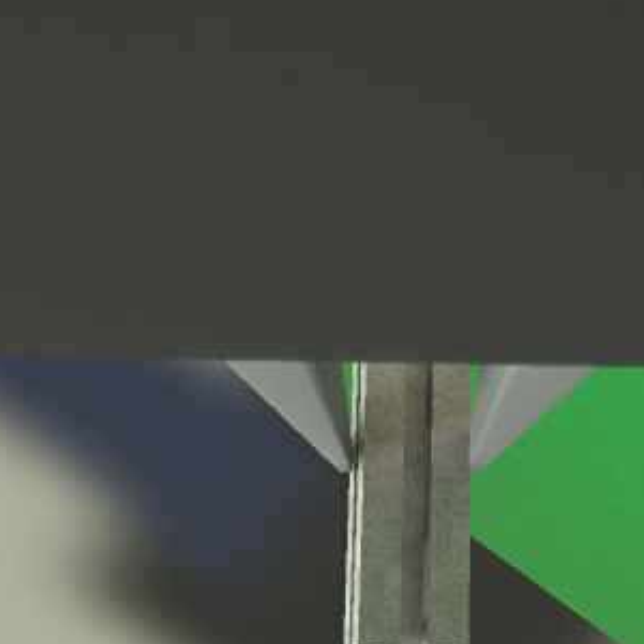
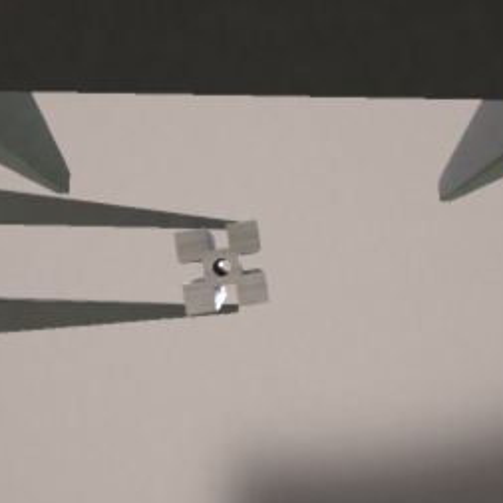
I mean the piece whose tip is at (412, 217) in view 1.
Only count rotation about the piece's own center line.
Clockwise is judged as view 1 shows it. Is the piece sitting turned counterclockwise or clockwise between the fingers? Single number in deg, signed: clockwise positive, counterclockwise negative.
11

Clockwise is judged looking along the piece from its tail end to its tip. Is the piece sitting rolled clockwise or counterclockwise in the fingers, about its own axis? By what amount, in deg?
clockwise, 11 degrees

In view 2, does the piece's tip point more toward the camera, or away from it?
toward
